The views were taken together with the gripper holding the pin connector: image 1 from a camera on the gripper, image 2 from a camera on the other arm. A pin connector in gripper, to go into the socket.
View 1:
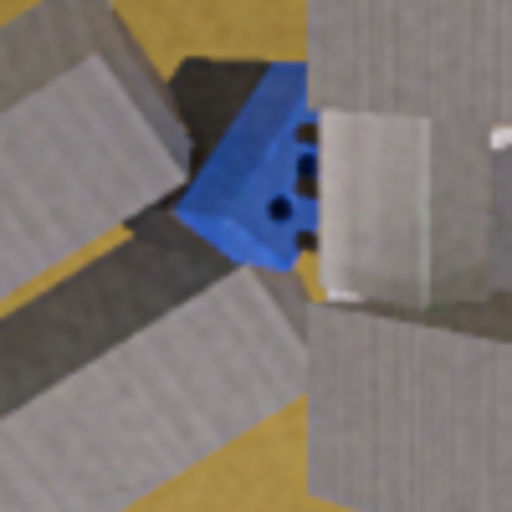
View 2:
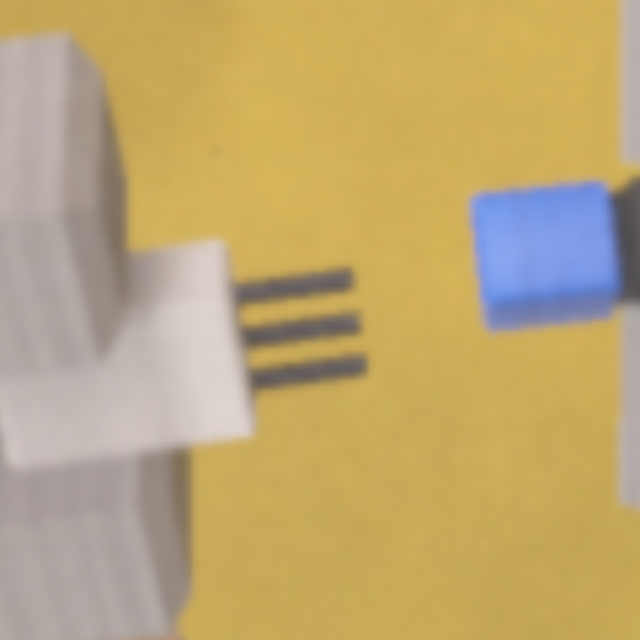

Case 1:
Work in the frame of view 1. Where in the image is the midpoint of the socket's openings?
(310, 167)
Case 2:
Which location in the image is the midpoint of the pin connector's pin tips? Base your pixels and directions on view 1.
(303, 187)
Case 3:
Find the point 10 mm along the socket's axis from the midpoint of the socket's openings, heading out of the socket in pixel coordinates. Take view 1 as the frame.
(383, 175)
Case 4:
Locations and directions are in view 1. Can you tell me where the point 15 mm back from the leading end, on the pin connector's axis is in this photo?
(412, 203)
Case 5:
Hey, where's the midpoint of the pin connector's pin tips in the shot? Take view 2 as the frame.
(360, 322)
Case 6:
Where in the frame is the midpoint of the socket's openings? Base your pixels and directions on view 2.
(477, 266)
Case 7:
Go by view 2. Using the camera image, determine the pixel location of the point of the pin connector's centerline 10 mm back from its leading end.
(184, 346)
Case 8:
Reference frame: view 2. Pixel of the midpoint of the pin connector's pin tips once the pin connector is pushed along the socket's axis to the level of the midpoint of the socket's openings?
(482, 308)
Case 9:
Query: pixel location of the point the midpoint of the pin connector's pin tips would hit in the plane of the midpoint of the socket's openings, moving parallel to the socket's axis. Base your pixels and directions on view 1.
(254, 180)
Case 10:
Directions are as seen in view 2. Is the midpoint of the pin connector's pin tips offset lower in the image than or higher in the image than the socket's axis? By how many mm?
2 mm lower
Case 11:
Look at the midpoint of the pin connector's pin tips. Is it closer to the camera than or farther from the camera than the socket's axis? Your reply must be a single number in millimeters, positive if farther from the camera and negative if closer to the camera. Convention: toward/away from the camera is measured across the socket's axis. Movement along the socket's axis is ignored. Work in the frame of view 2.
-4
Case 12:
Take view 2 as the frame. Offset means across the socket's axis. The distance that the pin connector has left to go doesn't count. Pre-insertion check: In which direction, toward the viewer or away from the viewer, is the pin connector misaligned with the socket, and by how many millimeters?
Toward the viewer, 4 mm
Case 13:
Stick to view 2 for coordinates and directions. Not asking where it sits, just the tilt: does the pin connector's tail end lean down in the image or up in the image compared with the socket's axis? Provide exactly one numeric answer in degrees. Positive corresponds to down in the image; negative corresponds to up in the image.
1
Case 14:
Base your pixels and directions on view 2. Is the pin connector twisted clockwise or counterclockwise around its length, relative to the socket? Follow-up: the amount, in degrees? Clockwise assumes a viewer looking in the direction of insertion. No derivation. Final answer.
37 deg counterclockwise
